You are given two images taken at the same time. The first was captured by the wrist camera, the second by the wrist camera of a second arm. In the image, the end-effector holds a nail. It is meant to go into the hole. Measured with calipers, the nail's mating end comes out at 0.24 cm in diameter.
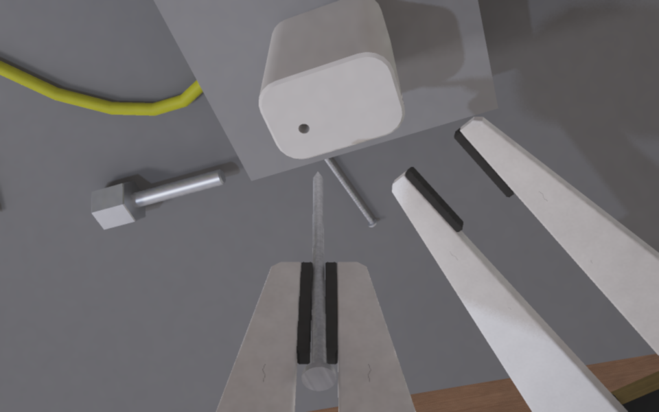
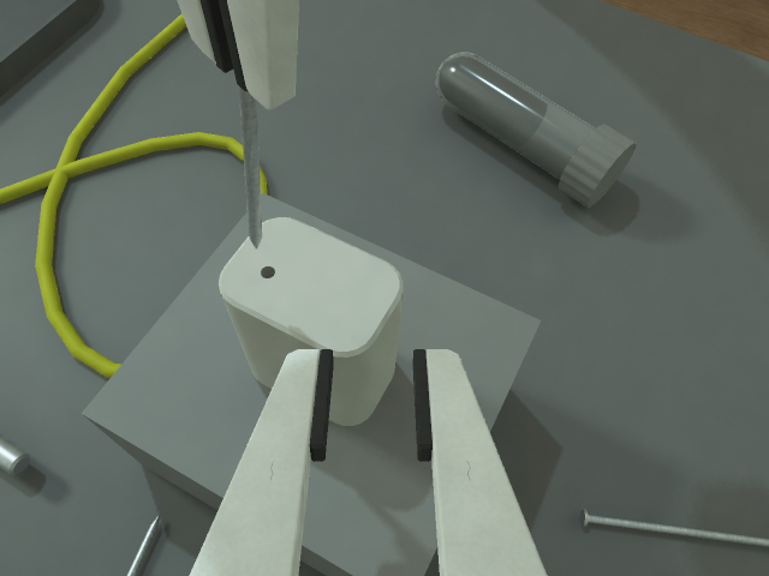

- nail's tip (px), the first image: [317, 172]
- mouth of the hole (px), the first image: [304, 128]
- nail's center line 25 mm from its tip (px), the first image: [318, 226]
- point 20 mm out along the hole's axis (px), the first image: [301, 171]
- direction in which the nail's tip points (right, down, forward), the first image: [-0.02, -0.52, 0.85]
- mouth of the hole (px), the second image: [267, 272]
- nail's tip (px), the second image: [256, 248]
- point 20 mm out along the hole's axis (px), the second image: [253, 215]
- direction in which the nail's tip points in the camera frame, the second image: [-0.13, 0.56, 0.82]
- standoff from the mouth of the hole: 16.4 mm
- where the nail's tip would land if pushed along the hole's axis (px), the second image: [268, 292]
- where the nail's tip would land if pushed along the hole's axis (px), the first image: [318, 137]
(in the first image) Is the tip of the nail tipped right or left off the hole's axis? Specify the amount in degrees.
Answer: left, 1°
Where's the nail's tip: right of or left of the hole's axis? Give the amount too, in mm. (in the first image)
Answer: right, 4.2 mm
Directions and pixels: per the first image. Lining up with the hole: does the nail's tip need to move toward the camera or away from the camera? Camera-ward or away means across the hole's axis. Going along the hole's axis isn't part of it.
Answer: toward
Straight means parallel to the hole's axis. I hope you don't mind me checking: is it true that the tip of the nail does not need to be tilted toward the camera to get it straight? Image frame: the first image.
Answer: No
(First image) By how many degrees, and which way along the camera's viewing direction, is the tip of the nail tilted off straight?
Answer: 7° away from the camera
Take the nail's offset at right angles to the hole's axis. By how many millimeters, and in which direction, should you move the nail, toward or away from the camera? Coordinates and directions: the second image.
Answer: 4.9 mm away from the camera
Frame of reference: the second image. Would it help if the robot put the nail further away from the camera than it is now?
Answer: Yes
